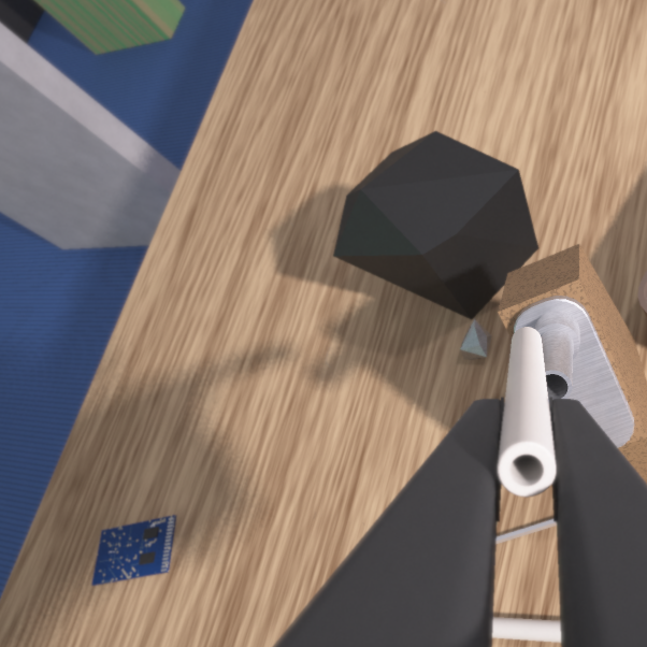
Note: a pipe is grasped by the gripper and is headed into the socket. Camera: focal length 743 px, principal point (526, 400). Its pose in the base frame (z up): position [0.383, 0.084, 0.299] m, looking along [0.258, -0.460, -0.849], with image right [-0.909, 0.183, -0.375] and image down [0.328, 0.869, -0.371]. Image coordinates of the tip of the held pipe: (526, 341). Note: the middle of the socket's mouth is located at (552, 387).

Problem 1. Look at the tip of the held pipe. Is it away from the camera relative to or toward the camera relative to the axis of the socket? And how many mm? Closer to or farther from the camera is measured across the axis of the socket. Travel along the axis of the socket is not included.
14.2 mm toward
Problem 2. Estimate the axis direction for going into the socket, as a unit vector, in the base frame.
[0.00, -0.82, -0.58]
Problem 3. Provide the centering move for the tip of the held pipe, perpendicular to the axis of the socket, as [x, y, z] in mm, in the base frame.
[-0.7, 9.6, -13.6]
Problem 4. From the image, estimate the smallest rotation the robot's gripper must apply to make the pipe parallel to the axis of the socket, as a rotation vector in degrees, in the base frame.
[-12, 6, -8]
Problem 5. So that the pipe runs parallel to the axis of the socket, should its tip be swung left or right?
right
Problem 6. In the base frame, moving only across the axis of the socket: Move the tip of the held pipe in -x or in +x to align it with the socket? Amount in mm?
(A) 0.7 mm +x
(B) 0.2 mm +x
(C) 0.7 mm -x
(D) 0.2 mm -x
C
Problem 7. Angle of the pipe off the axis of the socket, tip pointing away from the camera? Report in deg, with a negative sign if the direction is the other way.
15
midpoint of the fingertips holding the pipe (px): (526, 406)
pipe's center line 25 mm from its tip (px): (526, 359)
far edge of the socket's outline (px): (551, 400)
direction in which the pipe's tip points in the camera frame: [0.00, -0.25, 0.97]
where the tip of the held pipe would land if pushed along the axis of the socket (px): (526, 339)
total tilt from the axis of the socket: 16°
